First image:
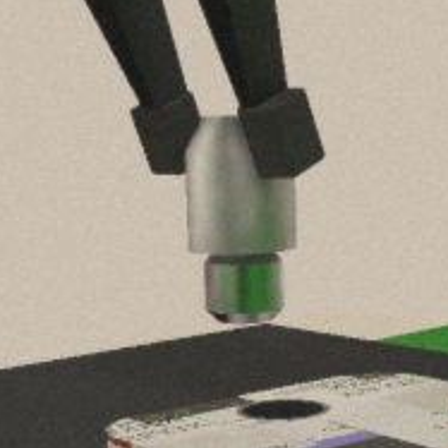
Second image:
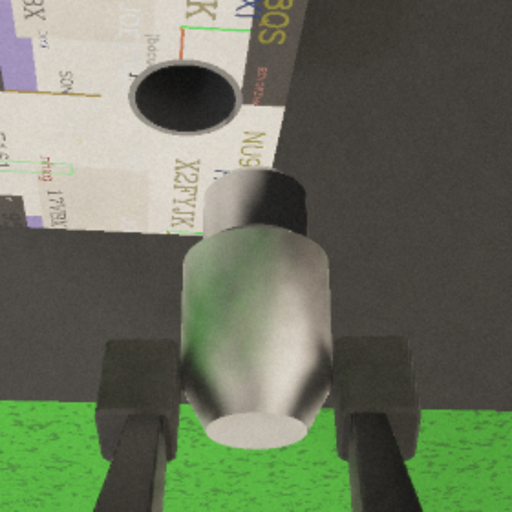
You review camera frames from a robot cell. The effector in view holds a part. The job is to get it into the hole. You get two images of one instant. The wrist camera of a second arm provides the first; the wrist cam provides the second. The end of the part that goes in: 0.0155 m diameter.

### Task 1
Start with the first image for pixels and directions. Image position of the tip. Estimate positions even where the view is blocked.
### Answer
(245, 319)
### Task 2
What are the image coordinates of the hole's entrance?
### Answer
(283, 409)
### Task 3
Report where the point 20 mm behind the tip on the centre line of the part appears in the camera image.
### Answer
(241, 217)
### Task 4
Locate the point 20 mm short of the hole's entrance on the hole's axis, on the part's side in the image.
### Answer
(279, 305)
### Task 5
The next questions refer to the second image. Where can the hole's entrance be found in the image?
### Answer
(185, 99)
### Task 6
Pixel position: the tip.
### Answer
(254, 187)
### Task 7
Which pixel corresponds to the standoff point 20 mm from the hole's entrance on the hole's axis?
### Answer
(182, 205)
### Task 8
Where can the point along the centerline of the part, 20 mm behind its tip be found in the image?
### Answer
(255, 303)
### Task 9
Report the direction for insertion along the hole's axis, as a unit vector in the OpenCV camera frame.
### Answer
[0.02, -0.91, 0.41]
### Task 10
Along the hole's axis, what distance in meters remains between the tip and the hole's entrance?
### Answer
0.0162 m
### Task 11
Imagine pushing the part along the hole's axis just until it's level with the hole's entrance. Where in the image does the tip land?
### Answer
(254, 102)
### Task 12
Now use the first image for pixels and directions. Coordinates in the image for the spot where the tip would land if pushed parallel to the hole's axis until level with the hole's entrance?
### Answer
(248, 400)
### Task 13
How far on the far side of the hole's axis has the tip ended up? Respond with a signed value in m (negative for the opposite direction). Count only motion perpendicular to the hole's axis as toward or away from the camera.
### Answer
0.0087
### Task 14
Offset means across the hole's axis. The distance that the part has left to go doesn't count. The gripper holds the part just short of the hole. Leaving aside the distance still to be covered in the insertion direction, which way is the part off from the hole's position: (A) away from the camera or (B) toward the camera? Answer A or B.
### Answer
A
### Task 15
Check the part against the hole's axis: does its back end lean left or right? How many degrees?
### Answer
0°
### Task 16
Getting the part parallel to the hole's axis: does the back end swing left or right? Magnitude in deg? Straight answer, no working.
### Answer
0°
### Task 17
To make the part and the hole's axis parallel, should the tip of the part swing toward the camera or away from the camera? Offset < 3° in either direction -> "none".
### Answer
none
